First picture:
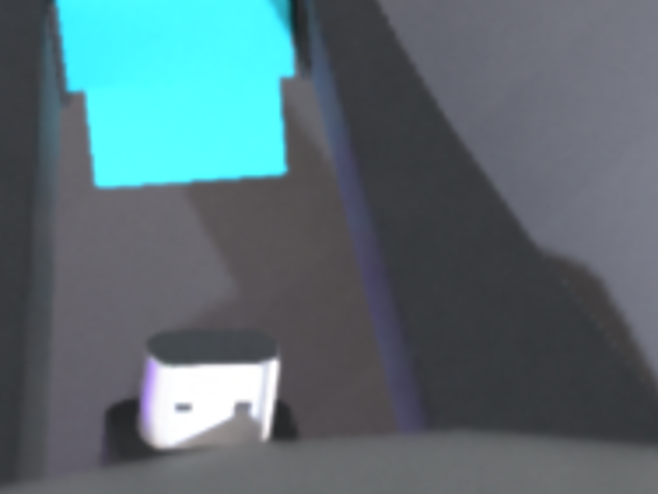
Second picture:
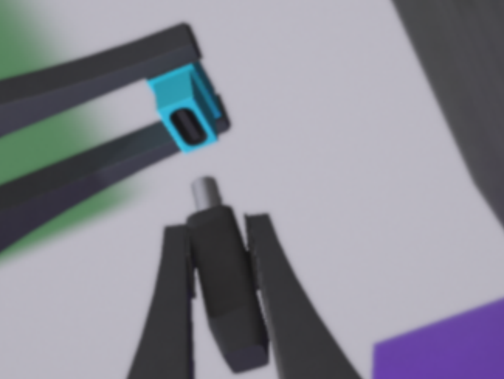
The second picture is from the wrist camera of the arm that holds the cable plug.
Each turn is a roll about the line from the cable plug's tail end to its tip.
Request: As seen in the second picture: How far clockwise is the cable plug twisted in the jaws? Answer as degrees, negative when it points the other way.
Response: -7

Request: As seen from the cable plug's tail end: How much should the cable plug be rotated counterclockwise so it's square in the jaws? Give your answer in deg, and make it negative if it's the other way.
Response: -7
